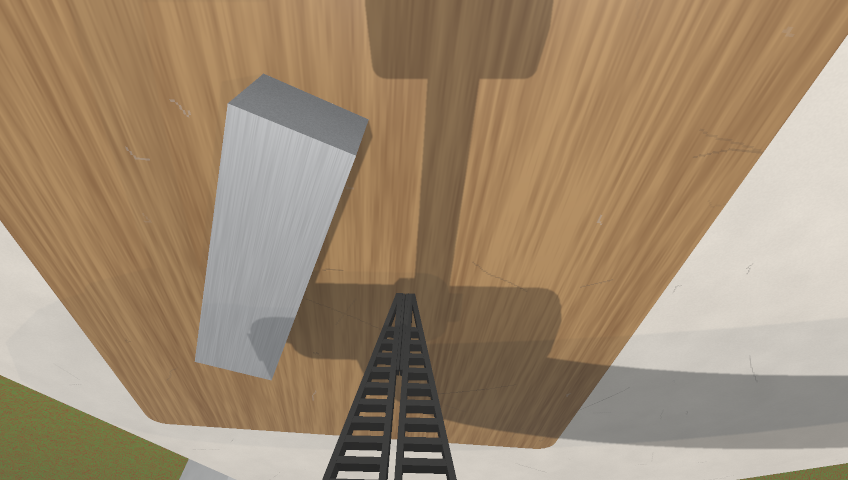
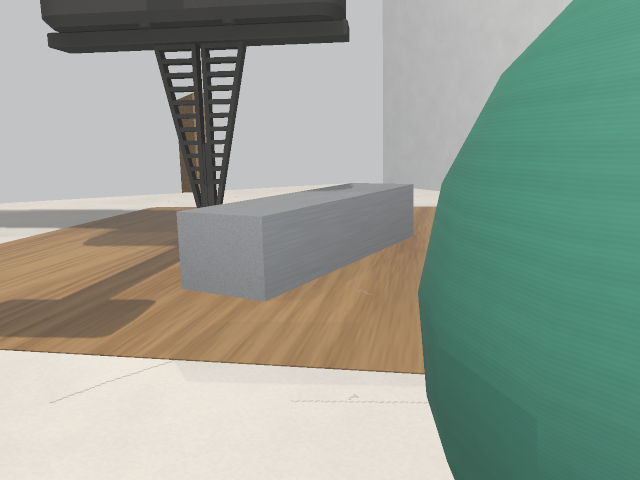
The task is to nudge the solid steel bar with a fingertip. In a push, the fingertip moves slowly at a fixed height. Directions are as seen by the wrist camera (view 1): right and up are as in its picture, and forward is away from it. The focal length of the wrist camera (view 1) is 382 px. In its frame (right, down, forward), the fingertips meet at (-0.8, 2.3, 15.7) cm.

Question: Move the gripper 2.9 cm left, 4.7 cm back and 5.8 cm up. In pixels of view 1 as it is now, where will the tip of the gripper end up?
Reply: (298, 118)

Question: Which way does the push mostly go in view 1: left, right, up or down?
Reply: up

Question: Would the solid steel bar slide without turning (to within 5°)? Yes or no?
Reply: No

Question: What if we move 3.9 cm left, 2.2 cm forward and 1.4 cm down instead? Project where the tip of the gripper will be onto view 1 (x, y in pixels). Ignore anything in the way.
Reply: (324, 318)

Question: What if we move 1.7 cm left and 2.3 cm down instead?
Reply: (363, 352)
